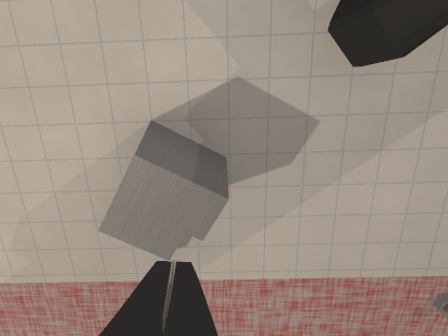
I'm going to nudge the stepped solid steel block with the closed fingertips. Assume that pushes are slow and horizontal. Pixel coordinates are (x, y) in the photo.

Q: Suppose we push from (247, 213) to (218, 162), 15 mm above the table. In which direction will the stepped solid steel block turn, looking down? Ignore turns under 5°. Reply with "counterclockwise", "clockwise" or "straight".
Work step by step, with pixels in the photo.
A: In the photo, it goes mostly up.
The center of mass is at (167, 188). Projected to the push's height, it's at (169, 182).
The push's line passes right of the center of mass.
Pushing up, right of the center of mass, turns it counterclockwise.
Answer: counterclockwise
